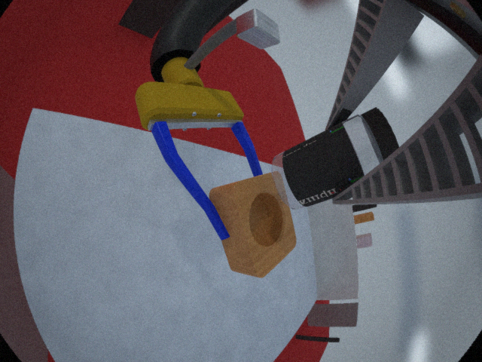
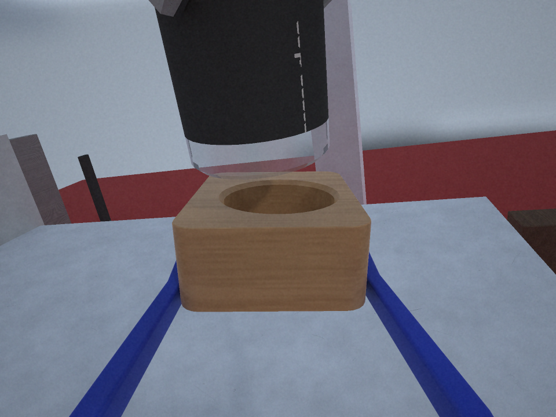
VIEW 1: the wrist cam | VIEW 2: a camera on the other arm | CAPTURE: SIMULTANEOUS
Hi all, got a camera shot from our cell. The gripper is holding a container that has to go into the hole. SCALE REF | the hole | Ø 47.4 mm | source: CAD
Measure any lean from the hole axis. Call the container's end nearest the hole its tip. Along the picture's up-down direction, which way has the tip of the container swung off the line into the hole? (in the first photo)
Downward

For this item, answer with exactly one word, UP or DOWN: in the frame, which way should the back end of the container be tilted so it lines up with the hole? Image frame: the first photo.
DOWN

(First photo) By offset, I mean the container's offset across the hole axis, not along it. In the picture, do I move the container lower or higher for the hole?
Move it lower in the picture.

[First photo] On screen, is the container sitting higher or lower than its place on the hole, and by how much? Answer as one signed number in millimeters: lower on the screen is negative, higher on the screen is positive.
+28.2 mm

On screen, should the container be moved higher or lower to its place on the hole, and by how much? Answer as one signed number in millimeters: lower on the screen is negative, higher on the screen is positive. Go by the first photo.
-28.2 mm

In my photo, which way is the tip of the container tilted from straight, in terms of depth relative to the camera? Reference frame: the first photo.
Toward the camera

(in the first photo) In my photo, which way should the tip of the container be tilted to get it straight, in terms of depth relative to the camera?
Away from the camera
